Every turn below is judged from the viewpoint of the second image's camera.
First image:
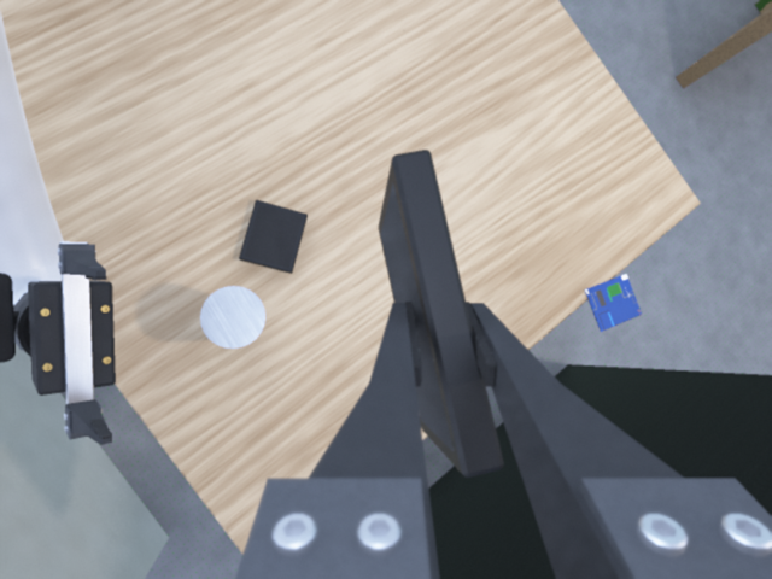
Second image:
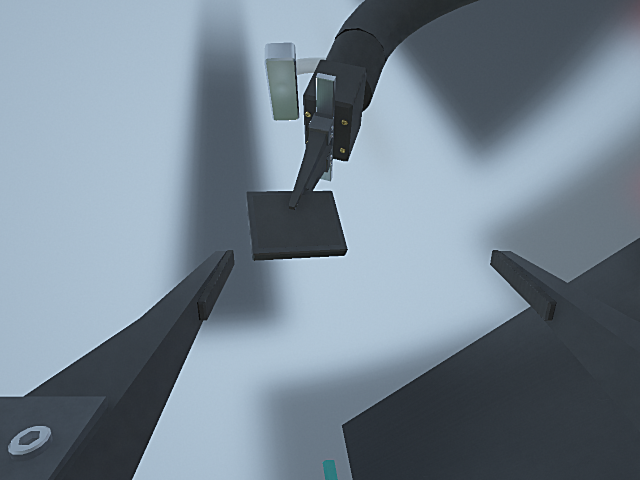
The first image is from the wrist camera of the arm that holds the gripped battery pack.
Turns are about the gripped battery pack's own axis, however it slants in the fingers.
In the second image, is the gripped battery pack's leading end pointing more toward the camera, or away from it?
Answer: Toward
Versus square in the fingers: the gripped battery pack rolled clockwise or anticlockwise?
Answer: Clockwise
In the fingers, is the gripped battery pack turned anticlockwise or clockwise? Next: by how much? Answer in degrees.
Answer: Clockwise, 12 deg
